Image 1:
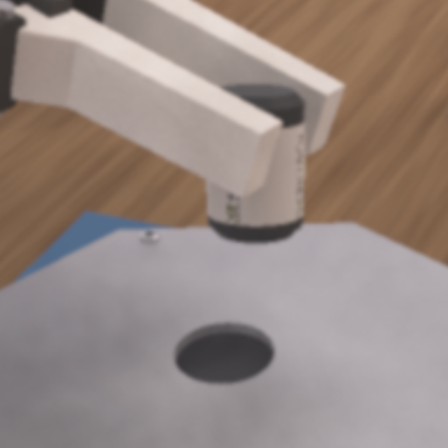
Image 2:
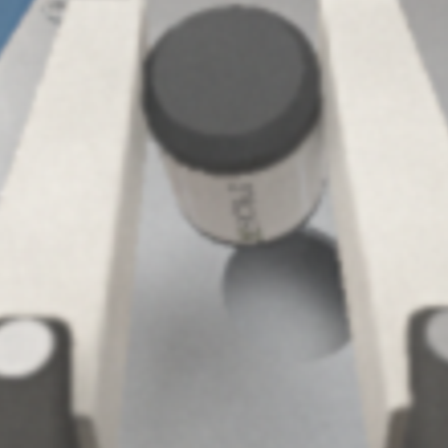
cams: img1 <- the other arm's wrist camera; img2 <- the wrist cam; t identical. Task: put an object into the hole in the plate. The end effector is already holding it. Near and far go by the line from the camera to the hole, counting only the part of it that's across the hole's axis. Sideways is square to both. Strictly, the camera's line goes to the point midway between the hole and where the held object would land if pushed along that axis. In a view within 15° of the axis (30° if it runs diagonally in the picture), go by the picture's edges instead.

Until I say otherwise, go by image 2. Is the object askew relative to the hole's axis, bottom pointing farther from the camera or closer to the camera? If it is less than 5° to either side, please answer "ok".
farther
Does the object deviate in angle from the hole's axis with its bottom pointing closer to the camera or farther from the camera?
farther
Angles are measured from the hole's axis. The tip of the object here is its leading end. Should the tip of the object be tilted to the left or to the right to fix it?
The tip should be tilted to the left.
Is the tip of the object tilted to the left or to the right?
The tip is tilted to the right.
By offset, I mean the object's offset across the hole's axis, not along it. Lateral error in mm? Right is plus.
-11.7 mm
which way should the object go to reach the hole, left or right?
right
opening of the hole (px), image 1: [224, 352]
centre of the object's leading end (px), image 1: [255, 232]
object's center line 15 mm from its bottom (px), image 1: [255, 160]
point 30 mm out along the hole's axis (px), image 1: [214, 235]
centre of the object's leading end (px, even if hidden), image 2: [250, 183]
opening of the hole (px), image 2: [295, 288]
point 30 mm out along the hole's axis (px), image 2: [340, 194]
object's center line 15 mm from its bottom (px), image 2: [239, 130]
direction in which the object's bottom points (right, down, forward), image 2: [0.10, 0.53, 0.84]
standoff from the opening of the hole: 25.4 mm
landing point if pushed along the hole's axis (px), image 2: [225, 264]
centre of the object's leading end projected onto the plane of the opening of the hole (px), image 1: [260, 330]
